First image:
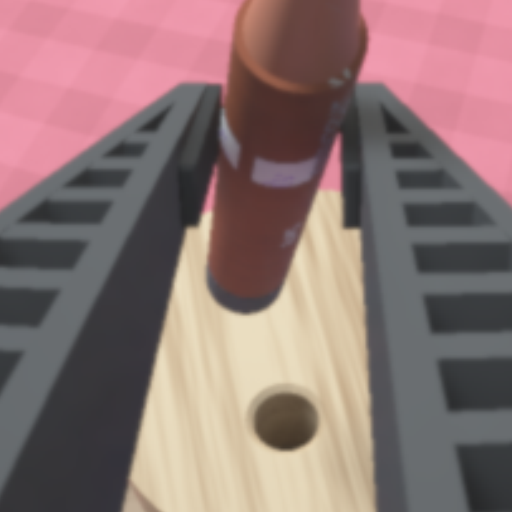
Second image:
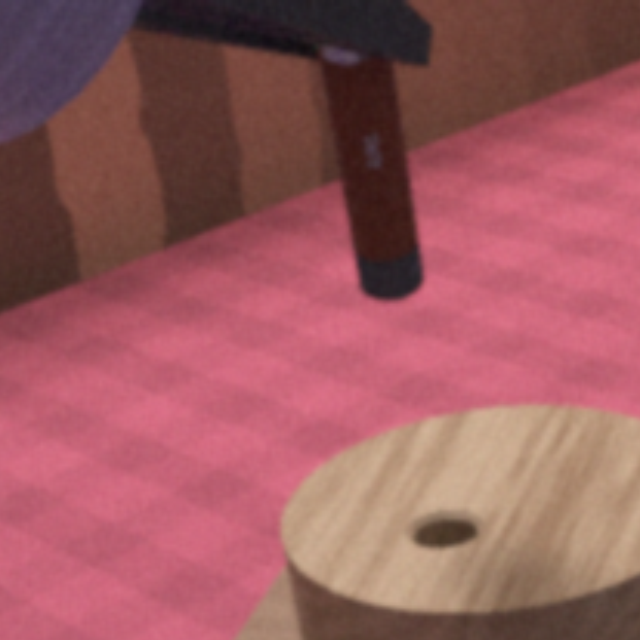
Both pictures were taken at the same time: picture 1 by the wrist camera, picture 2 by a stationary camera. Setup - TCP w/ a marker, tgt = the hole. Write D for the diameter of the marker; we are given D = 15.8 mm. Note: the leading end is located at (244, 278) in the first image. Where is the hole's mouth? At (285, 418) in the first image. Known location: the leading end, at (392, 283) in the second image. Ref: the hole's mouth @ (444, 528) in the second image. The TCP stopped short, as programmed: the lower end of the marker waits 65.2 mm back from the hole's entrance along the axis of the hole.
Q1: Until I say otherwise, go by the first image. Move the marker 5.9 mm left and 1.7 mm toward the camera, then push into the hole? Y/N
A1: No. That move goes the wrong way. Swing the marker's upper end 6.7° left and 15.6° away from the camera, pivoting on its leading end. Shift the marker 5.9 mm right and 1.7 mm toward the camera. Then guide it straight in.
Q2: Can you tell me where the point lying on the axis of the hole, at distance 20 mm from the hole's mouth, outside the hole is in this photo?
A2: (282, 384)
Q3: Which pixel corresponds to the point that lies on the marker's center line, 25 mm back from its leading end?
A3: (254, 234)
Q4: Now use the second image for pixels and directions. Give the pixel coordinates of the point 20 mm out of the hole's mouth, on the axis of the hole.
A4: (435, 458)
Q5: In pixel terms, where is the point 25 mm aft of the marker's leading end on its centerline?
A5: (378, 195)
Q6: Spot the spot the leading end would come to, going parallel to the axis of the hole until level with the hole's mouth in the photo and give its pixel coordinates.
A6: (426, 523)
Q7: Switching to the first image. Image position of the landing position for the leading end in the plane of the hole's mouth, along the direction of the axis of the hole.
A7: (262, 415)
